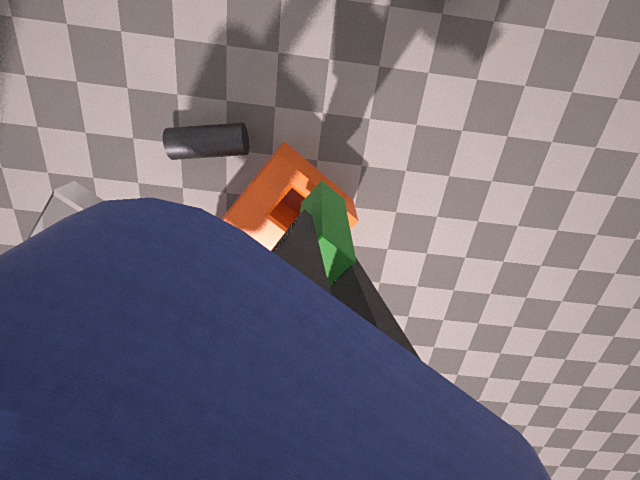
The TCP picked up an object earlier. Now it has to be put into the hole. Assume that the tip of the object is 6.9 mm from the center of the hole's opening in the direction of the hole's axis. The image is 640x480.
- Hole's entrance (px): (294, 213)
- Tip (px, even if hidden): (323, 200)
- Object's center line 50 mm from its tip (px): (324, 244)
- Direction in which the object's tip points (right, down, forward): [0.00, -0.44, 0.90]
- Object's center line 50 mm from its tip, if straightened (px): (324, 244)
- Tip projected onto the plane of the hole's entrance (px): (323, 196)
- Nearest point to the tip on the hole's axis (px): (293, 218)

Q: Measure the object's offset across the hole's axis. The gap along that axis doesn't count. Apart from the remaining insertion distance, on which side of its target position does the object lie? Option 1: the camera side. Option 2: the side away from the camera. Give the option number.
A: 1

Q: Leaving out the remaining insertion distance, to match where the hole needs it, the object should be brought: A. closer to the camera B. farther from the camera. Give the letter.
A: B
